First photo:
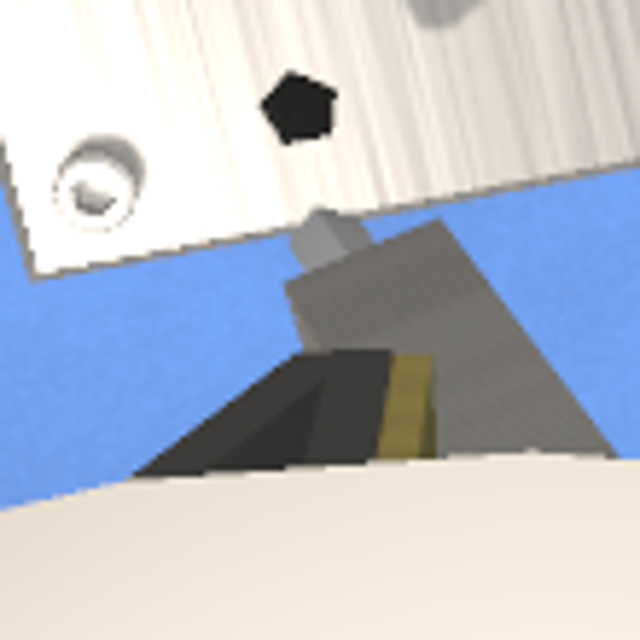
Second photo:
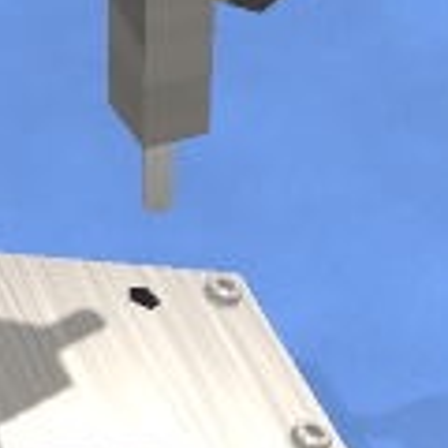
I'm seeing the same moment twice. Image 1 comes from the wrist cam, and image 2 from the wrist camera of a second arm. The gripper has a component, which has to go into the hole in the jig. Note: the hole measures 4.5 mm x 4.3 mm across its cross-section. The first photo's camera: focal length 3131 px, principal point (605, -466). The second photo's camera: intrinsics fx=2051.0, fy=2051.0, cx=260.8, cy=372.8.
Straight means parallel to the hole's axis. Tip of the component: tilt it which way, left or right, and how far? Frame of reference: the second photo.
18° to the left

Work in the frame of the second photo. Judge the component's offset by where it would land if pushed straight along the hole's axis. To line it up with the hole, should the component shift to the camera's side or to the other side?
the camera's side

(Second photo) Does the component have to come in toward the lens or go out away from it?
in

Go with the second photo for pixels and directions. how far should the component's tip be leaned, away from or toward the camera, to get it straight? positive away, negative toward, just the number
-10°

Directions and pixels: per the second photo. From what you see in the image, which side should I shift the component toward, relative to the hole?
The right

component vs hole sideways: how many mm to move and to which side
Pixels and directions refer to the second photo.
3.0 mm, right

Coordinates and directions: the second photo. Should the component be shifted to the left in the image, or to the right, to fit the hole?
It should be shifted to the right.
